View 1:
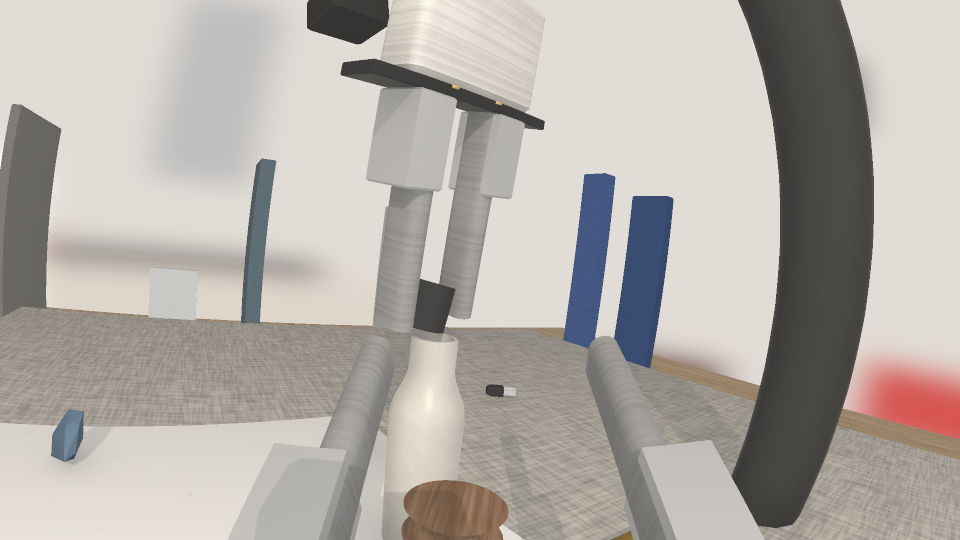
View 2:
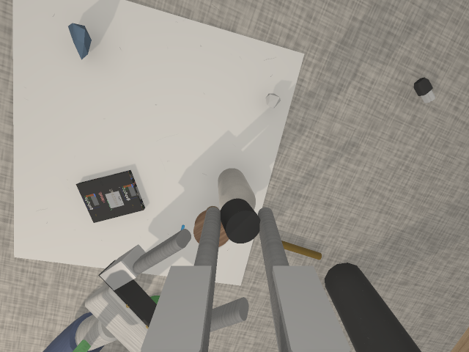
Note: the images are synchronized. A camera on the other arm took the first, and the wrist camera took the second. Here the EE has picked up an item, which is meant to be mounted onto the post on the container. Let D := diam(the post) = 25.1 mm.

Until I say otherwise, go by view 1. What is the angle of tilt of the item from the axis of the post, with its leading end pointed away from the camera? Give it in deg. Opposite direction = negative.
-5

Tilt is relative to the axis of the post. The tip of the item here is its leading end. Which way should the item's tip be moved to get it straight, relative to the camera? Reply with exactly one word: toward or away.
away
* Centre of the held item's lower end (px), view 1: (416, 325)
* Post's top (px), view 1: (435, 337)
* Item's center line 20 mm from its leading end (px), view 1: (426, 289)
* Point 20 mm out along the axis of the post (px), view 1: (439, 300)
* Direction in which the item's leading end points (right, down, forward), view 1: [-0.27, 0.96, -0.05]
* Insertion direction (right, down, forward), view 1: [-0.12, 0.99, 0.05]
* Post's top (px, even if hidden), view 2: (242, 218)
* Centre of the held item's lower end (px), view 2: (235, 213)
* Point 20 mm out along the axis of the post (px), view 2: (245, 229)
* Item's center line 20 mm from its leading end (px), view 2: (242, 224)
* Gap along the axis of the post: 5 mm
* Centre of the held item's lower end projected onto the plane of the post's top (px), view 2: (235, 211)
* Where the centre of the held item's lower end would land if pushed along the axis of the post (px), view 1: (415, 334)
